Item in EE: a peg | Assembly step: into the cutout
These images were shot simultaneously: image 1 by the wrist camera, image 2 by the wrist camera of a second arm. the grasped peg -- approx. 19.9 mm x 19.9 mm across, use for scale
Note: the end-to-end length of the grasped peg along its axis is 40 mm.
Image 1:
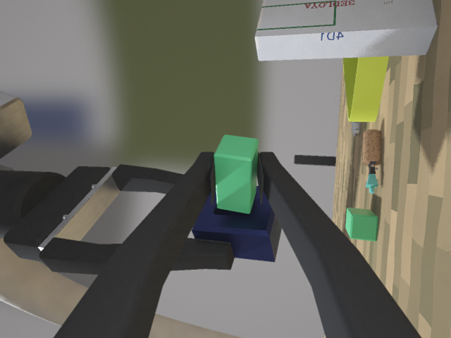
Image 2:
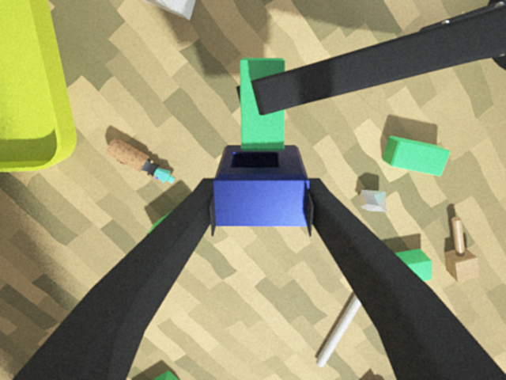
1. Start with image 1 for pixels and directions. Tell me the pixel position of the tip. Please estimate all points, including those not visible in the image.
(237, 200)
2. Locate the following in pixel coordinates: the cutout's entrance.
(235, 201)
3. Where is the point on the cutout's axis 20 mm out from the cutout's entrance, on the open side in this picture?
(228, 176)
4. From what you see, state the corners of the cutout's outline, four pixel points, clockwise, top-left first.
(223, 189), (256, 190), (248, 215), (212, 213)
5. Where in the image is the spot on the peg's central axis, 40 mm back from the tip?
(237, 146)
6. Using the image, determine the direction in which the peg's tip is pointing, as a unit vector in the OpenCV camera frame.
[0.01, 0.77, 0.64]
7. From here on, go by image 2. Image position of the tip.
(262, 148)
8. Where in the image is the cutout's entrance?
(255, 159)
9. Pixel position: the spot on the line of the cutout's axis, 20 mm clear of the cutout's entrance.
(254, 118)
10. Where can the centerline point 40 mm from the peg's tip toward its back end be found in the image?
(261, 61)
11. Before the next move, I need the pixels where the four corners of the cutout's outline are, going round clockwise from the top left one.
(233, 151), (277, 151), (279, 167), (229, 167)
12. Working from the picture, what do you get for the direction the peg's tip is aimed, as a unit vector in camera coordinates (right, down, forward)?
[0.00, 0.97, 0.23]
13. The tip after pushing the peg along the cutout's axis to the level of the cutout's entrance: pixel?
(262, 157)
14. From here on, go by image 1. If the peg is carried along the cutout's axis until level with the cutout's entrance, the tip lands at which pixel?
(238, 205)
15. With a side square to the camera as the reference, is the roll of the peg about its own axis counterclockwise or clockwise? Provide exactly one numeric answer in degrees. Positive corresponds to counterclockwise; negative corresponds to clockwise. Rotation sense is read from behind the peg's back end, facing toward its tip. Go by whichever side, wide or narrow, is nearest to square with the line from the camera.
-14
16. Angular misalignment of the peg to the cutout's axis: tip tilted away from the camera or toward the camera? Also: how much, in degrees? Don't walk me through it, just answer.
away, 5°
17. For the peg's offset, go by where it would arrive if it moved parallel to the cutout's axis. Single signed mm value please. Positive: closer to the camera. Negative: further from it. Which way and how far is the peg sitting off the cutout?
4.3
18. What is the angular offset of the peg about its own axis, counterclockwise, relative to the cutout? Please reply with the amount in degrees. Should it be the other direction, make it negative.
+2
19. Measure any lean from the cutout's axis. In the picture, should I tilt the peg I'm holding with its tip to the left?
No
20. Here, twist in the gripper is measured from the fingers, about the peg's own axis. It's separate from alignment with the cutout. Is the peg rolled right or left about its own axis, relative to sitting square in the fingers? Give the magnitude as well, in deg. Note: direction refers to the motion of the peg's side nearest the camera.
left, 14°
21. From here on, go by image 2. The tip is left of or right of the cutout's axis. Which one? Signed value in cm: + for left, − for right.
-0.34
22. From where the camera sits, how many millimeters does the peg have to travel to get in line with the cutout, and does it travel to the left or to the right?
3.4 mm, to the left
